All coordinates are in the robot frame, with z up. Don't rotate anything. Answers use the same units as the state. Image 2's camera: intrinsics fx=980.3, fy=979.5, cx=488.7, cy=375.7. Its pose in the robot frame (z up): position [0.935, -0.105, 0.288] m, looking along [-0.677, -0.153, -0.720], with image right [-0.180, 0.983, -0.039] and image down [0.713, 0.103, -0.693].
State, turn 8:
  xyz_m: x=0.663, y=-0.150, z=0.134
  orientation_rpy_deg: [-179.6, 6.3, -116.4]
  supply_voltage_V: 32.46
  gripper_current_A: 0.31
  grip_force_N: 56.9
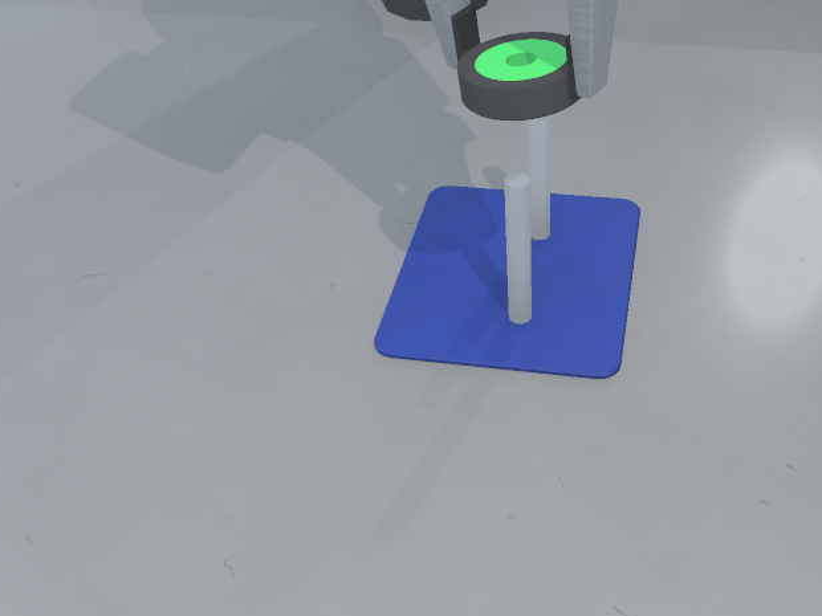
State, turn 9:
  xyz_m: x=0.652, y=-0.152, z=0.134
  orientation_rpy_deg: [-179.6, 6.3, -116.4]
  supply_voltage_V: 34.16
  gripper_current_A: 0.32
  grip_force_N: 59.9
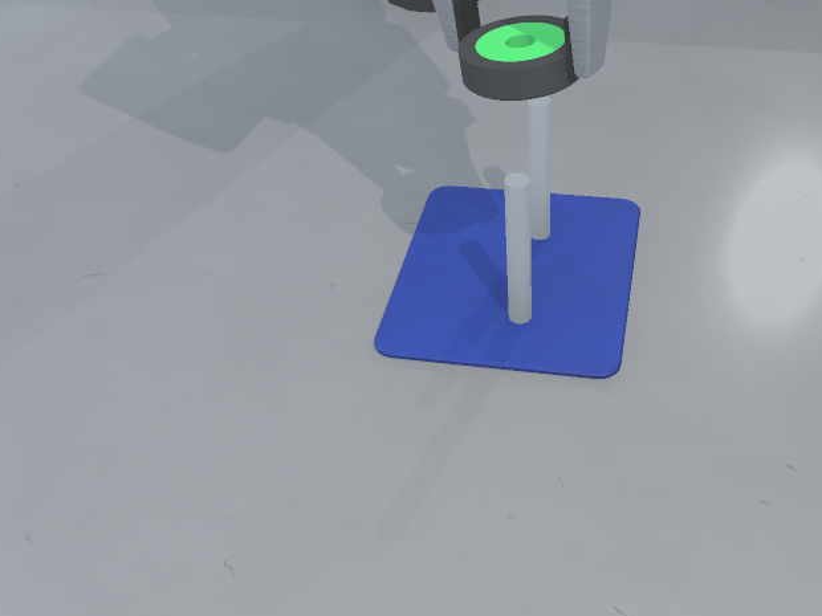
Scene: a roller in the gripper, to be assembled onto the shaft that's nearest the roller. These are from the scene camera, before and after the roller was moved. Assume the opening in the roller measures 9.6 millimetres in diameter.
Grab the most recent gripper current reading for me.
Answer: 0.32 A

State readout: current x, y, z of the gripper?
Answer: x=0.652, y=-0.152, z=0.134
